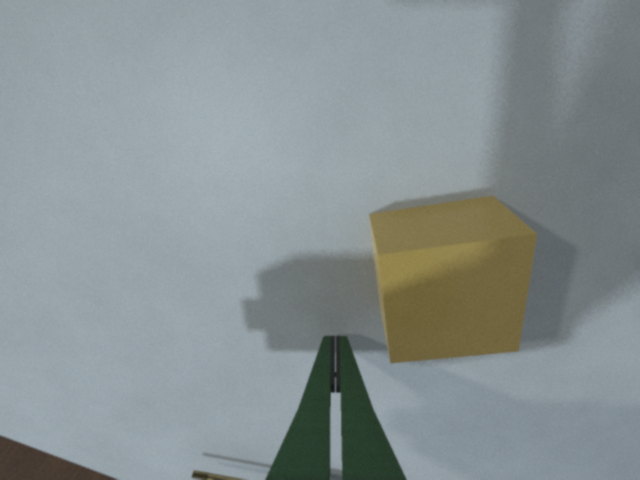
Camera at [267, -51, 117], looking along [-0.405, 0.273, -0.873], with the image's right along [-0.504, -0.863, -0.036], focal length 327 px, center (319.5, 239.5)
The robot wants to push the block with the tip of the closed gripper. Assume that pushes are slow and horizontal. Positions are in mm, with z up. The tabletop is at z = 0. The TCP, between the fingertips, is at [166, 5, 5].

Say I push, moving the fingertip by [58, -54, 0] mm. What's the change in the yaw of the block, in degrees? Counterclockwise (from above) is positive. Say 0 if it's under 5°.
-20

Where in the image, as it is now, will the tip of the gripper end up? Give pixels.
[387, 182]

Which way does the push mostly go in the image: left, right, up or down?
up

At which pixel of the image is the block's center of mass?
[441, 280]

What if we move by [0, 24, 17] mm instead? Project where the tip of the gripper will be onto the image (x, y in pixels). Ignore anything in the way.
[289, 385]
